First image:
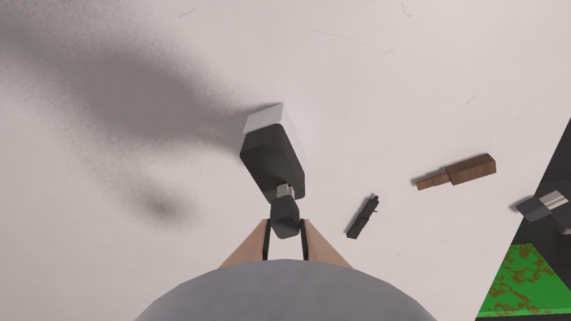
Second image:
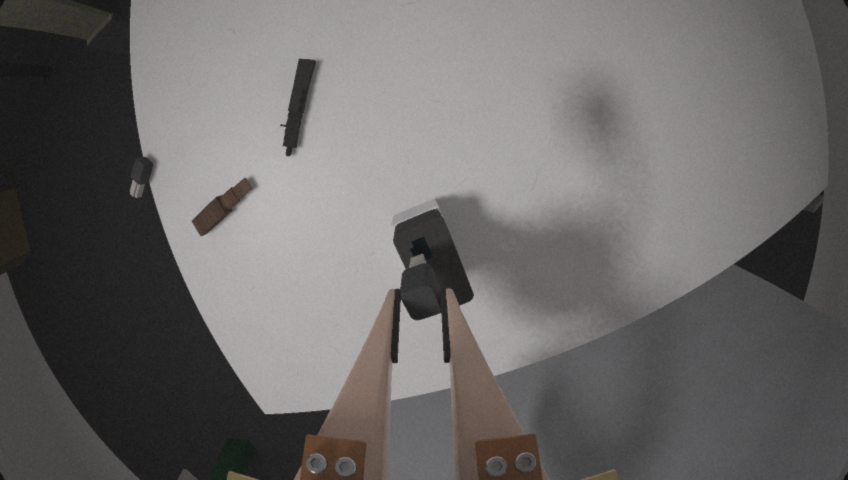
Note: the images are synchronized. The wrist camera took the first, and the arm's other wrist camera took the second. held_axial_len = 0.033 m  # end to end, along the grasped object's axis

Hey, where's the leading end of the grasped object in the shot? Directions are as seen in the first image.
(285, 191)

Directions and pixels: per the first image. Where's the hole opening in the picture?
(284, 189)

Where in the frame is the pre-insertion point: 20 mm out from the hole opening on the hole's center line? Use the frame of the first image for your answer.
(282, 210)

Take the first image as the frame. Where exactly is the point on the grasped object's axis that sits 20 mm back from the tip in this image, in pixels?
(285, 211)

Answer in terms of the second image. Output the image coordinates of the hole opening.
(422, 249)

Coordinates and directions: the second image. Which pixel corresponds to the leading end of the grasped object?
(421, 265)

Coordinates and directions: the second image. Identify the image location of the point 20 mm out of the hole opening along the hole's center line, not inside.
(424, 263)

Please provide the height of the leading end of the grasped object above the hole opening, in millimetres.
7.7

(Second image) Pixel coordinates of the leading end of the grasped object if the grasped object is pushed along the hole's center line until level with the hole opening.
(420, 259)

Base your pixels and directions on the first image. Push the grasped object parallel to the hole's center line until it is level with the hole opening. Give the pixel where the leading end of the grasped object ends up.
(285, 183)

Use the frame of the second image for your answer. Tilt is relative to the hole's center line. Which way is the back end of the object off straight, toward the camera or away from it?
Away from the camera, by 6.4°.

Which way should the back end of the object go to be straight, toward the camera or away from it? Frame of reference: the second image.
Toward the camera, by 6.4°.

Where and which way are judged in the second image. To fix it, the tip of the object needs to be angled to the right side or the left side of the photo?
It needs to be angled to the left side.

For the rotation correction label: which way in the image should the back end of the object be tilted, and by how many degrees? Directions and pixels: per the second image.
Right, 3.5°

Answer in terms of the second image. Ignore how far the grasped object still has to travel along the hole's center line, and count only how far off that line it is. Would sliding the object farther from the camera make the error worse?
Yes

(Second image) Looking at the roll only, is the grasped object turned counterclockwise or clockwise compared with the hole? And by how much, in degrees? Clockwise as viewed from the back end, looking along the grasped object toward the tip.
0.4 degrees clockwise
